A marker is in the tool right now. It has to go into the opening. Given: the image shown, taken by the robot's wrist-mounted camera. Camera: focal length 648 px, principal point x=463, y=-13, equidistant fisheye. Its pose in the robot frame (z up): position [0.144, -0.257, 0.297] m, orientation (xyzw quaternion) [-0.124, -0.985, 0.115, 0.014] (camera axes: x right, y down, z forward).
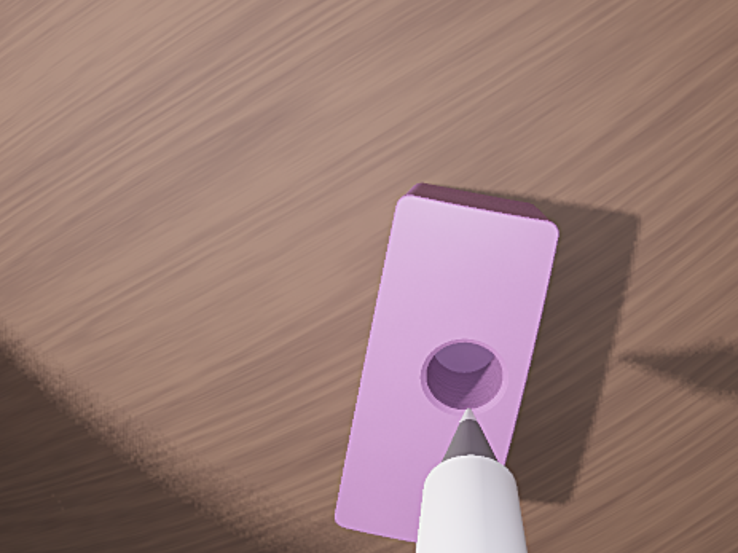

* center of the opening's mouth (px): x=464, y=378
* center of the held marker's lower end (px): x=468, y=411
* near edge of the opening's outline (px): x=464, y=343
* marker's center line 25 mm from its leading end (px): x=469, y=453
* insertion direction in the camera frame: [0.00, 0.23, 0.97]
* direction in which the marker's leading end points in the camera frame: [0.00, 0.23, 0.97]
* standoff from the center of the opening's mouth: 27.9 mm
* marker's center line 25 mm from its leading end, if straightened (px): x=469, y=453
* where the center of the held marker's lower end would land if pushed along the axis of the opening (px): x=468, y=375
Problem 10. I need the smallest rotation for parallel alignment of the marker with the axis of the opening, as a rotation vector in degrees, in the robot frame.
[0, 0, 0]
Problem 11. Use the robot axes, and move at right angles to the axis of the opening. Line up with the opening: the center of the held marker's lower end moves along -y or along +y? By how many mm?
0.6 mm +y
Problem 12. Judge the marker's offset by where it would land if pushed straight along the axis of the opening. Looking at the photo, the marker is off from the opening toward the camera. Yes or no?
Yes
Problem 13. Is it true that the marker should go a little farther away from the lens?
Yes
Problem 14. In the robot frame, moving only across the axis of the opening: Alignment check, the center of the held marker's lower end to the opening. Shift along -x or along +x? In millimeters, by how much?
1.3 mm +x
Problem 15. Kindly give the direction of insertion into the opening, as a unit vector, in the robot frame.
[0.00, 0.00, -1.00]
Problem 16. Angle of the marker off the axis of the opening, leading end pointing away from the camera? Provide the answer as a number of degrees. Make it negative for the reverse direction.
0.0
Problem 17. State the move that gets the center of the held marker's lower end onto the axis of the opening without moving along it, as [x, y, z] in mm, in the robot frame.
[1.3, 0.6, 0.0]
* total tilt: 0.0 deg
